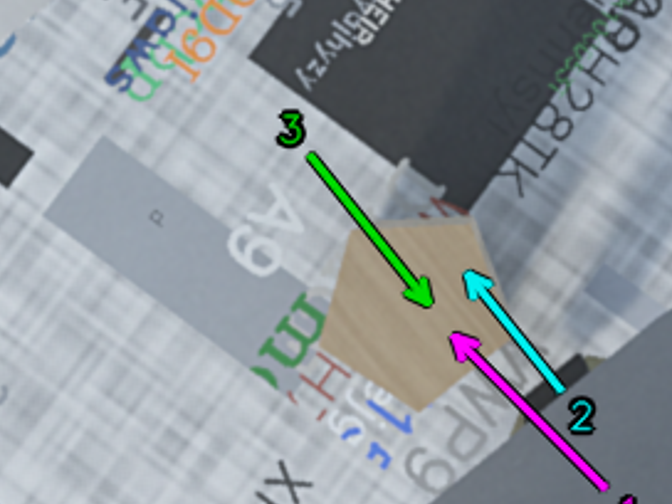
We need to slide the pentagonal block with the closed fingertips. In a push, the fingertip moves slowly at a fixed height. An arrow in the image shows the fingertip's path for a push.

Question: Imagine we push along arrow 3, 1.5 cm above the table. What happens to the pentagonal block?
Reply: It slides along with almost no turn.
